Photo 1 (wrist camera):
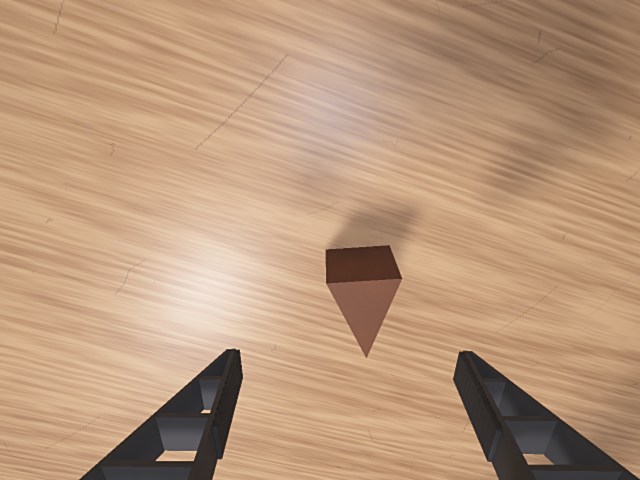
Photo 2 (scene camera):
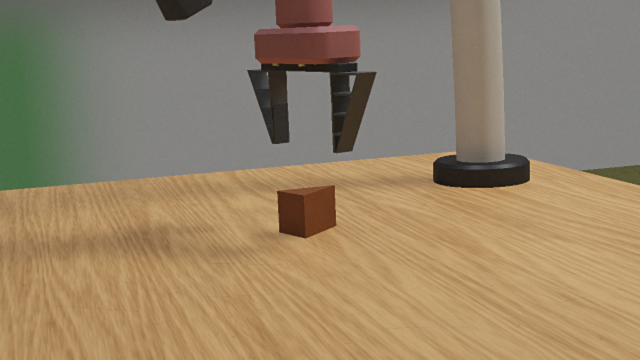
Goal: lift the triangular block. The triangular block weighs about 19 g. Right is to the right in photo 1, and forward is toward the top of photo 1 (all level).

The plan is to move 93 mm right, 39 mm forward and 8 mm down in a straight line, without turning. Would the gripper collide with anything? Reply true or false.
false
